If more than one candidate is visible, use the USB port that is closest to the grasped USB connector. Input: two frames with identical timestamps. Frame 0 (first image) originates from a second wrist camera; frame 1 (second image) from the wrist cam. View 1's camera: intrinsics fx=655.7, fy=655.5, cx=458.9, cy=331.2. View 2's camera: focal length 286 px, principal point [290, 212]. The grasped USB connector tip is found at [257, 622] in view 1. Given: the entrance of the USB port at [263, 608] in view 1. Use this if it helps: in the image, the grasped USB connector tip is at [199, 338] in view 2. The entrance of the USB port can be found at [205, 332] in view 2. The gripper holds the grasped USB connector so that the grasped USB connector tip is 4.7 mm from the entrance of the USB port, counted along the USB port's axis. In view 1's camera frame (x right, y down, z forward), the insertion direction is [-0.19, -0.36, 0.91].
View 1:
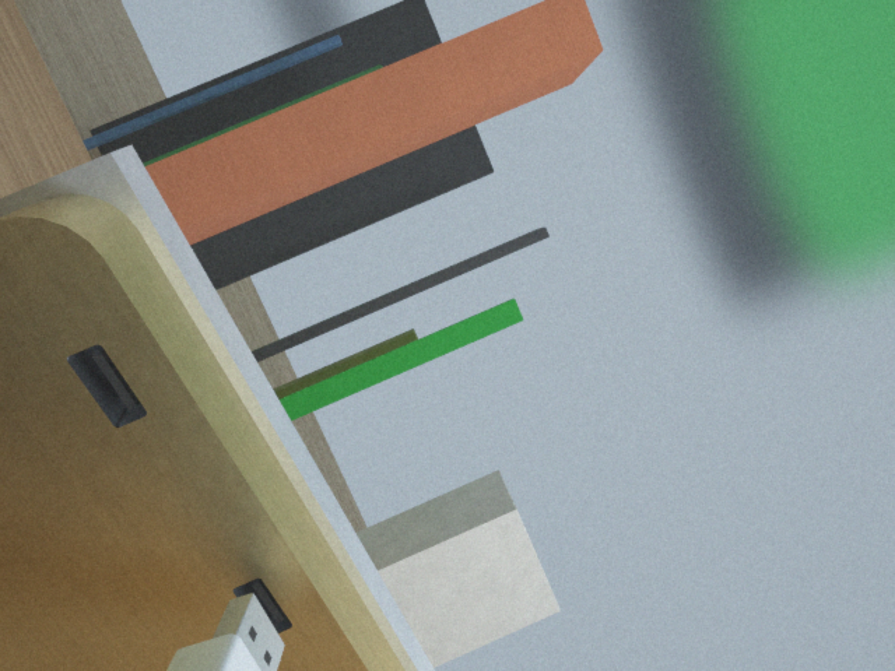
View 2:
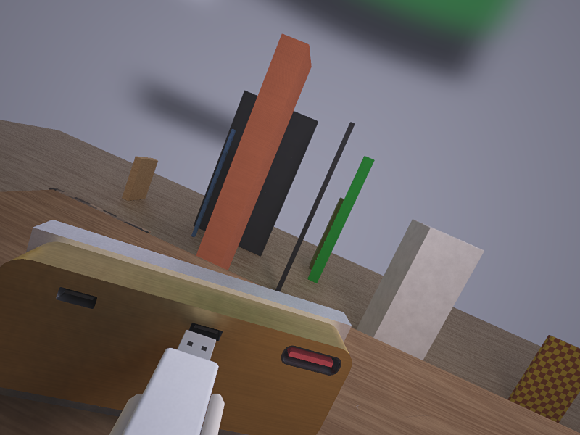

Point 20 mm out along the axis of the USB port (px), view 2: [197, 370]
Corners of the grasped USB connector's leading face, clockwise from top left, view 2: [186, 329], [216, 339], [212, 347], [182, 337]
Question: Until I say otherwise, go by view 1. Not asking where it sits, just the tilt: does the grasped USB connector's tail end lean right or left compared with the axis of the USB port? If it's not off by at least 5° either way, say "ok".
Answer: Left
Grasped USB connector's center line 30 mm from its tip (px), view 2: [168, 418]
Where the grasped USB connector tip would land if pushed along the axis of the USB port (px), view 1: [260, 601]
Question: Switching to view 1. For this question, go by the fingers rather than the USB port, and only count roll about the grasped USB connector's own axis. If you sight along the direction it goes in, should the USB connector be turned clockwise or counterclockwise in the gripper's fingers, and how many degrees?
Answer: Counterclockwise, 25 degrees
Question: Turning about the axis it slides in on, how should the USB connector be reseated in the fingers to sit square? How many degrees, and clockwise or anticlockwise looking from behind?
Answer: 25 degrees anticlockwise
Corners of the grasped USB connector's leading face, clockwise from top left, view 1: [229, 599], [253, 591], [285, 644], [261, 652]
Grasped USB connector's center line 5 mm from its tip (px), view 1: [248, 646]
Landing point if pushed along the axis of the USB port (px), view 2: [201, 330]
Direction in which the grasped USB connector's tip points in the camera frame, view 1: [0.00, -0.34, 0.94]
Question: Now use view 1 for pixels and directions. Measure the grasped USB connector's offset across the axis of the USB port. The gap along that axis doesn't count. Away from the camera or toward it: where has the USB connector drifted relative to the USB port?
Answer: Toward it
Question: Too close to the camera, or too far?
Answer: Too close.
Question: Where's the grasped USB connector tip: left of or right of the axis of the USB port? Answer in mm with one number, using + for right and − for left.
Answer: -1
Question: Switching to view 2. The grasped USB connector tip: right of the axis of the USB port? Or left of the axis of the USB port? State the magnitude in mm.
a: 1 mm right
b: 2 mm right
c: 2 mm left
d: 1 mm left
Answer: c
